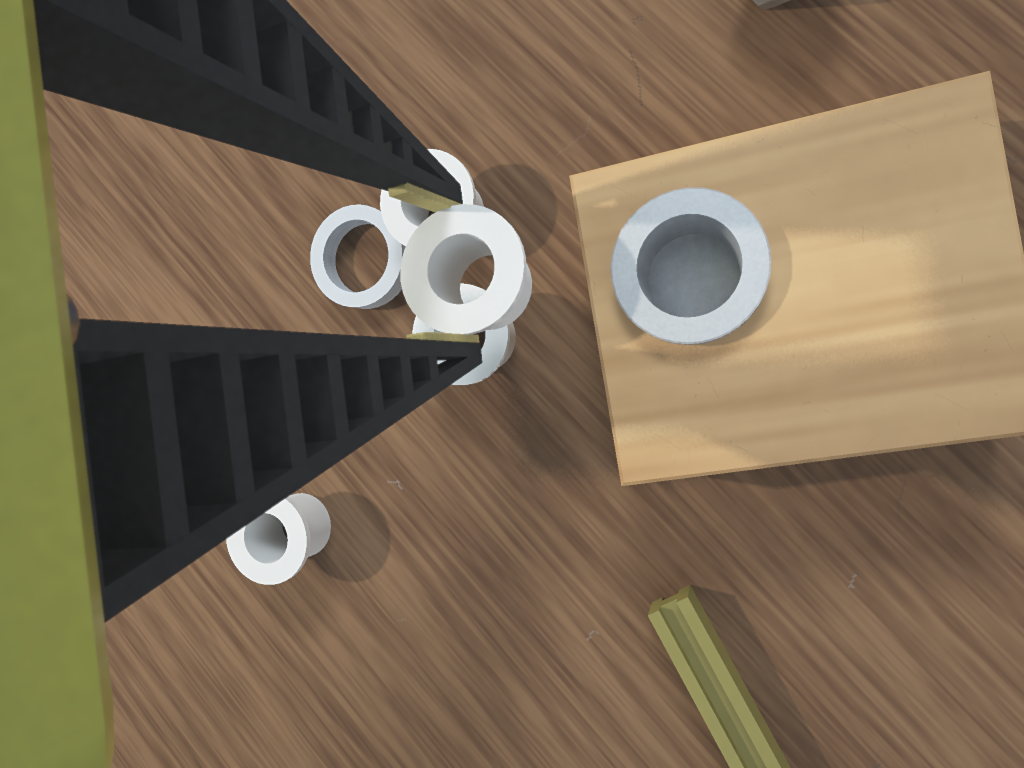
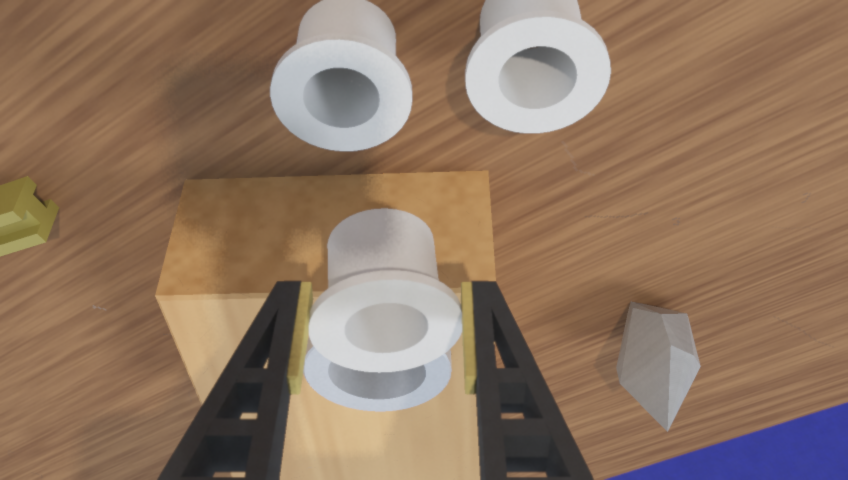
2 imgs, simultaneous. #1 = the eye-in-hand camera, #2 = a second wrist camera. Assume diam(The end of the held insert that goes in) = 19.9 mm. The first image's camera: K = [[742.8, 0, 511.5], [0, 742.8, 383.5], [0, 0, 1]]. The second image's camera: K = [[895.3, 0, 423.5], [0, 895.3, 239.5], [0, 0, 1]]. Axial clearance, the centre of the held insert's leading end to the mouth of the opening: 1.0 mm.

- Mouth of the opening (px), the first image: (688, 265)
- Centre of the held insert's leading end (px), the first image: (490, 286)
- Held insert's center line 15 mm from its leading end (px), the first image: (467, 273)
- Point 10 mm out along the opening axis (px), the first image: (685, 259)
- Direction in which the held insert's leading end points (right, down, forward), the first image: [0.28, 0.06, 0.96]
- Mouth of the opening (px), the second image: (377, 373)
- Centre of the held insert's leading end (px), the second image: (380, 245)
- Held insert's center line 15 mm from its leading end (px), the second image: (385, 308)
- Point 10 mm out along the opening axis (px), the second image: (375, 411)
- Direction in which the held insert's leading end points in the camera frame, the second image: [-0.08, -0.74, 0.66]
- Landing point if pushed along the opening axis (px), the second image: (381, 241)
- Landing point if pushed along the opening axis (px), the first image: (491, 287)
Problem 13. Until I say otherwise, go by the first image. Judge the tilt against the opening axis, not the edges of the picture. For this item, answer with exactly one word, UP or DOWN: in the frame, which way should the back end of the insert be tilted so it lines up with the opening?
DOWN
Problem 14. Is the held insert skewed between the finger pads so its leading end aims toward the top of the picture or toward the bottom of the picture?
Down
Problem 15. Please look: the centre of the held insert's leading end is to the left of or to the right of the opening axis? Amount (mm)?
Left, 44 mm
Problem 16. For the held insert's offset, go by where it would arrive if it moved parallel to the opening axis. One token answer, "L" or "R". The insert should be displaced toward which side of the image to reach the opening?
R
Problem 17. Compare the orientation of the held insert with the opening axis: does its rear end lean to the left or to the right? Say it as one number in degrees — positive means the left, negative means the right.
0
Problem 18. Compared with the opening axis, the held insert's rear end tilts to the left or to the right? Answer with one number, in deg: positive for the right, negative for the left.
0
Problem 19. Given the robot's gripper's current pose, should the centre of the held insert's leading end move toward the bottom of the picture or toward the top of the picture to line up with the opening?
Up
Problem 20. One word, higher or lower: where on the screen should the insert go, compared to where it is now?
higher
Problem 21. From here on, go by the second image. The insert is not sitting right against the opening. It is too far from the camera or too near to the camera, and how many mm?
Too near to the camera, by 44 mm.
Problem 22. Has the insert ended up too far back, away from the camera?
No
